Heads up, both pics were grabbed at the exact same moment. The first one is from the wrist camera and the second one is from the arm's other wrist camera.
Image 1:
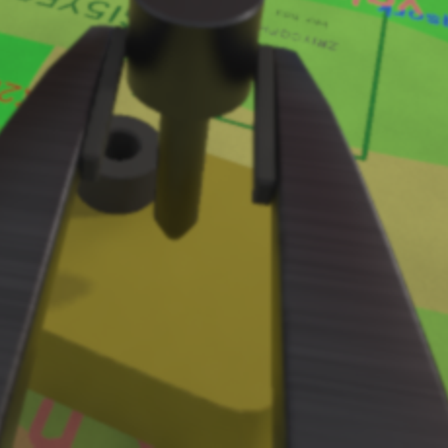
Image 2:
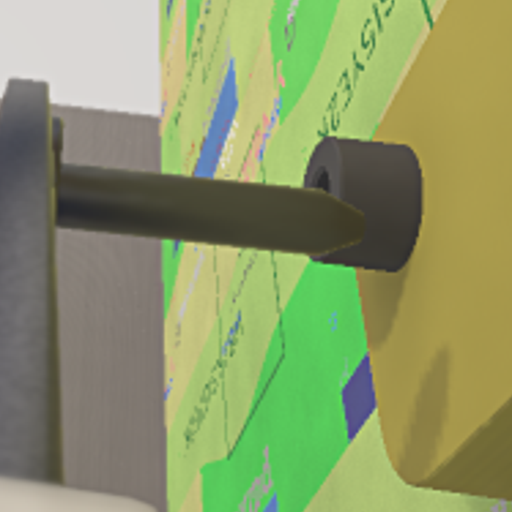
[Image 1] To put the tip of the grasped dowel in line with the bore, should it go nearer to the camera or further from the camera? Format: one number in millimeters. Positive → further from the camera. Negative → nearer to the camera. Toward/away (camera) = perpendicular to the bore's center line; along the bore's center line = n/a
23.8
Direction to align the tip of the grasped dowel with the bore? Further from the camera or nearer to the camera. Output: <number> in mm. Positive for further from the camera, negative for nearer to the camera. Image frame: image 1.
23.8
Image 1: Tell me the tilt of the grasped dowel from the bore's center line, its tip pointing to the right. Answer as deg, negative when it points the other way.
1
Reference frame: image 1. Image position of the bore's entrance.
(119, 144)
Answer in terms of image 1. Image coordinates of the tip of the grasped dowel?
(173, 232)
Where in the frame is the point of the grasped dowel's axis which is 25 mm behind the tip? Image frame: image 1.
(183, 134)
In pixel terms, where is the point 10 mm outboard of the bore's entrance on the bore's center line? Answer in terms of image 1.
(121, 109)
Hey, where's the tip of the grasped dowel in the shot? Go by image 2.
(359, 227)
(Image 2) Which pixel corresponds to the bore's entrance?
(318, 198)
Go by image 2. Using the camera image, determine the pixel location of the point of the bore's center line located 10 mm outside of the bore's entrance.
(250, 190)
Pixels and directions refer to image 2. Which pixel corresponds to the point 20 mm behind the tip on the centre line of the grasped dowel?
(194, 209)
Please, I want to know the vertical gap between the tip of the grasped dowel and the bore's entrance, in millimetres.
2.8 mm
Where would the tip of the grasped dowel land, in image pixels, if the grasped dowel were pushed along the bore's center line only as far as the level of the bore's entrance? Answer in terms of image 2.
(383, 230)
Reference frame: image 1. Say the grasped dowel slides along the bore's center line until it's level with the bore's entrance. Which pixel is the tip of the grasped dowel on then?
(172, 241)
